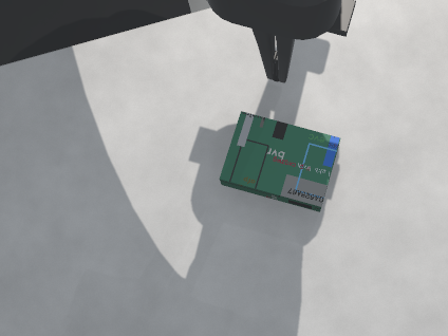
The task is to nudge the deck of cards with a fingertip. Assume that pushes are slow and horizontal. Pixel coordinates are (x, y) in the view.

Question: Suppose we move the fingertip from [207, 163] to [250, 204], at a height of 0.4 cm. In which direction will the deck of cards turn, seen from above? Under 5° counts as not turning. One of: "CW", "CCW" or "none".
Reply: CCW
